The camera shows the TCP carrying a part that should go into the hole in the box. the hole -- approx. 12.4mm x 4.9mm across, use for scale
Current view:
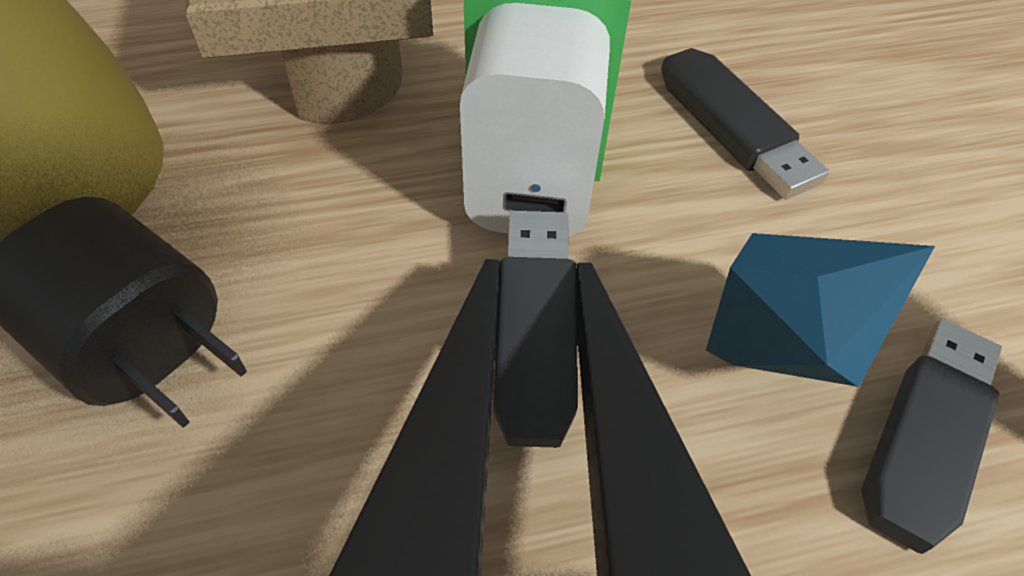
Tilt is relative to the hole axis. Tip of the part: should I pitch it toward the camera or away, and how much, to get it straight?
Away, 7°

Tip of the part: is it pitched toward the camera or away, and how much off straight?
Toward, 7°

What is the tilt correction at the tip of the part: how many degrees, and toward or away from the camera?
7° away from the camera

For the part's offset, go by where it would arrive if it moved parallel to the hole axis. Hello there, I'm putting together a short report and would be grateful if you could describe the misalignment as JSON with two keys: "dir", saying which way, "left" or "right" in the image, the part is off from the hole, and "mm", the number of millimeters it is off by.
{"dir": "right", "mm": 1.2}

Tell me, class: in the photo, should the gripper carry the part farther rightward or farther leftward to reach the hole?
It should carry it farther leftward.

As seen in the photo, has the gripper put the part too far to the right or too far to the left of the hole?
It has put it too far to the right.

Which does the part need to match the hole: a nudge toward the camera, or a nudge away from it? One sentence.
It needs a nudge away from the camera.

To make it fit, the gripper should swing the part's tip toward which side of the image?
Right

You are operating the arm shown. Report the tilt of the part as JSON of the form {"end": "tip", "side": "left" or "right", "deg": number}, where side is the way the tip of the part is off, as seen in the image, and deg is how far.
{"end": "tip", "side": "left", "deg": 6}
